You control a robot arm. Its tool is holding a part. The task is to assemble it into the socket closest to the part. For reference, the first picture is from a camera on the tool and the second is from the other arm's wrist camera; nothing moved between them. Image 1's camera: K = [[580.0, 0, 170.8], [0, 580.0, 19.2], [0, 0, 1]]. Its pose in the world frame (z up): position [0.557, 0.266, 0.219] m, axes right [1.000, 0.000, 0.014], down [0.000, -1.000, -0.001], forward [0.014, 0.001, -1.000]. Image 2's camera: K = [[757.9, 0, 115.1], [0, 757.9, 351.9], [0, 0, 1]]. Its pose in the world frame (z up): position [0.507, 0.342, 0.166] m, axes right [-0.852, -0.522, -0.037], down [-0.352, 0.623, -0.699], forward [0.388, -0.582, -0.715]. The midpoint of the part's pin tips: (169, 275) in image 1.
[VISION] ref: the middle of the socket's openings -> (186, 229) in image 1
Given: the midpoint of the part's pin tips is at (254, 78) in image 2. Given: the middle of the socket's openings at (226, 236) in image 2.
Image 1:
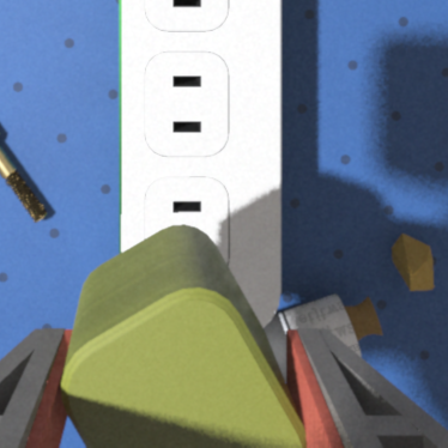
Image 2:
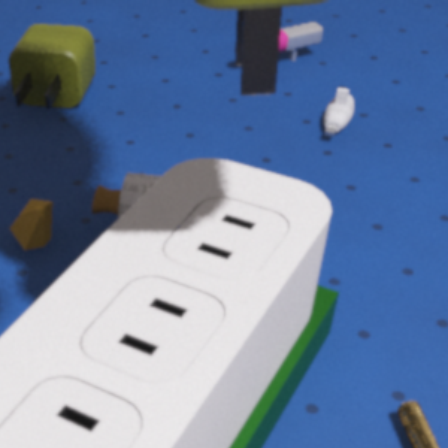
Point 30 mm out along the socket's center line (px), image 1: (192, 277)
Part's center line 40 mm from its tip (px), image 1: (184, 404)
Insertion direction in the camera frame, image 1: [-0.01, 0.00, 1.00]
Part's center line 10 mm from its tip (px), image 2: (257, 24)
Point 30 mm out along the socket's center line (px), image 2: (236, 119)
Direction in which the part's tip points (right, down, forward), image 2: [0.07, 0.71, 0.70]
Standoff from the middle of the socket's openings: 42.5 mm
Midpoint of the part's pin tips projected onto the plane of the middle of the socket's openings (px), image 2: (236, 256)
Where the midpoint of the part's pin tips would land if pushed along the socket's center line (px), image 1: (167, 208)
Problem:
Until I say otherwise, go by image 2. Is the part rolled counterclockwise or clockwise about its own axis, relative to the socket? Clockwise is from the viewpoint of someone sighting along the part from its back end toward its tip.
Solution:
Counterclockwise
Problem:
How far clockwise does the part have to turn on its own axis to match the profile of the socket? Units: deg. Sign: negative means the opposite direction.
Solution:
+29
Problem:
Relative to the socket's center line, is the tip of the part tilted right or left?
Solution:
Right
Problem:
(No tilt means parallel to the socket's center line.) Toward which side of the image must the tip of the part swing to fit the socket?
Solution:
Left
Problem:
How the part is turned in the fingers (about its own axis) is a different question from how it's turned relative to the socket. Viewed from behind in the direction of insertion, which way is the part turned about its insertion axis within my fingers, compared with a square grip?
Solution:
Anticlockwise
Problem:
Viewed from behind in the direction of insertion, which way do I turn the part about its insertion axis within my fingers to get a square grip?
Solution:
Clockwise
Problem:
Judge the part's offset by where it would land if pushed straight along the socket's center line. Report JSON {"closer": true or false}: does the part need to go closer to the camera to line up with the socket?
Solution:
{"closer": false}
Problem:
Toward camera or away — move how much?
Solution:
7.4 mm away from the camera.
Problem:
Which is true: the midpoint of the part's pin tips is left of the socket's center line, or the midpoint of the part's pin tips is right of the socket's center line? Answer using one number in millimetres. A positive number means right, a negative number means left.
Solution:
+2.7
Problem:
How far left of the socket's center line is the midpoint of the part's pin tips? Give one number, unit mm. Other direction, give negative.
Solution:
-2.7
